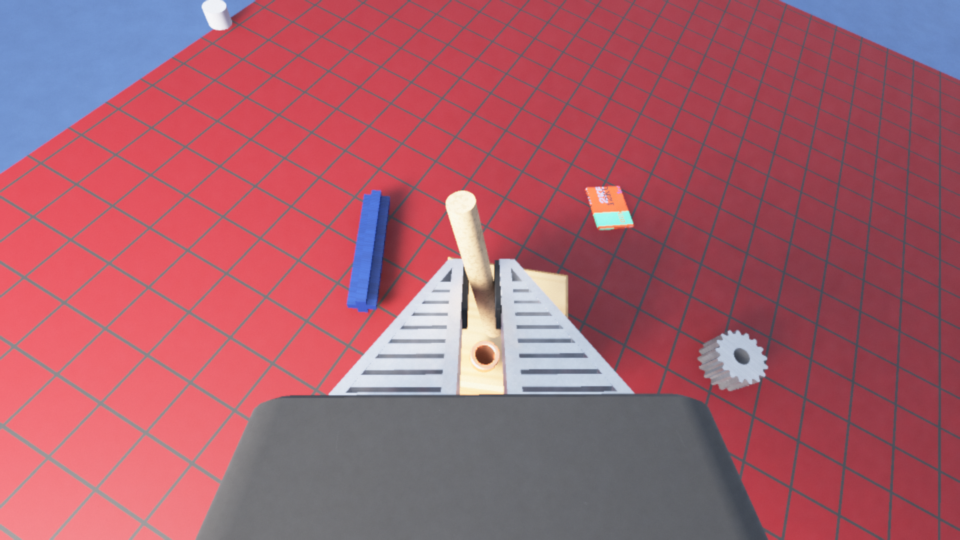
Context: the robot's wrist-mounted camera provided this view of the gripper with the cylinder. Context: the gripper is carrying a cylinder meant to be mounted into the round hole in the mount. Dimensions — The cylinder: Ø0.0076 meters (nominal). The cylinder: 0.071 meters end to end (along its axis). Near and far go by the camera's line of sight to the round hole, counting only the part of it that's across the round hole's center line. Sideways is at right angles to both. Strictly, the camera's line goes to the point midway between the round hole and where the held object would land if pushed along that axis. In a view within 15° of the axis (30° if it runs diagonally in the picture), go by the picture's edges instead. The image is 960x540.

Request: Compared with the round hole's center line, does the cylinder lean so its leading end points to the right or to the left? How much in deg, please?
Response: right, 17 degrees

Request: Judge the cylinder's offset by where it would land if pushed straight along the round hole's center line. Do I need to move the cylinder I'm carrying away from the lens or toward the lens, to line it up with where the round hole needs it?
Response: I need to move it toward the lens.
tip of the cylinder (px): (494, 328)
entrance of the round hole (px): (485, 354)
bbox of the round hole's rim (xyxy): [475, 344, 495, 364]
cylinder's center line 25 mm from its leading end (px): (485, 294)
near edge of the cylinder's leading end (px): (489, 336)
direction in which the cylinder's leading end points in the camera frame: [0.14, 0.56, 0.82]
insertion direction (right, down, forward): [-0.14, 0.46, 0.88]
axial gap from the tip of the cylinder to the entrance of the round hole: 18 mm
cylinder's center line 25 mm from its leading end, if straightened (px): (506, 303)
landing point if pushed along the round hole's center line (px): (487, 342)
